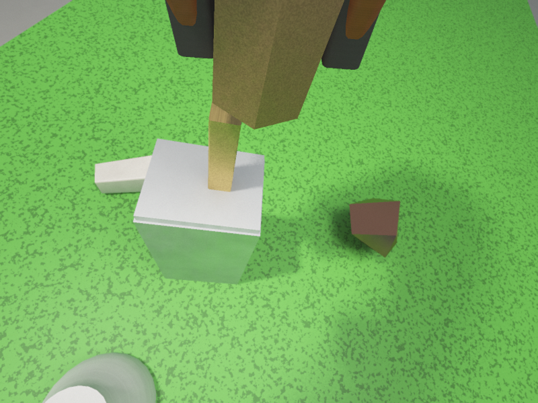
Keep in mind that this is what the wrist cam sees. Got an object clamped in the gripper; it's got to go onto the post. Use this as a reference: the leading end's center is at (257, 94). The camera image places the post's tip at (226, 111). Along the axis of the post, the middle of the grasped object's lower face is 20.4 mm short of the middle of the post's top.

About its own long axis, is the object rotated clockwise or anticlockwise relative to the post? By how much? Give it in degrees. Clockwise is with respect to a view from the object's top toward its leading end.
0°
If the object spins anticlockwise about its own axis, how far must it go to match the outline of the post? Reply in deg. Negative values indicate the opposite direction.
0
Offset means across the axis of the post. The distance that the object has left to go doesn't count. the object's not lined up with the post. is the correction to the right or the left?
to the left
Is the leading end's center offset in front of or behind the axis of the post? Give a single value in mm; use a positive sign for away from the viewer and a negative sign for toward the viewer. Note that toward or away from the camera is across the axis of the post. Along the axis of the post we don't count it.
-11
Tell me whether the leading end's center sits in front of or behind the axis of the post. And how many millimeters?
11 mm in front
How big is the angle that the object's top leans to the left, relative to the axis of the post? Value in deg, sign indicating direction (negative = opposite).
0
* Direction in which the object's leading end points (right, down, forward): [-0.20, 0.47, 0.86]
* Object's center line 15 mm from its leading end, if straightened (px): (266, 50)
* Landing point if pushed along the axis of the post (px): (248, 136)
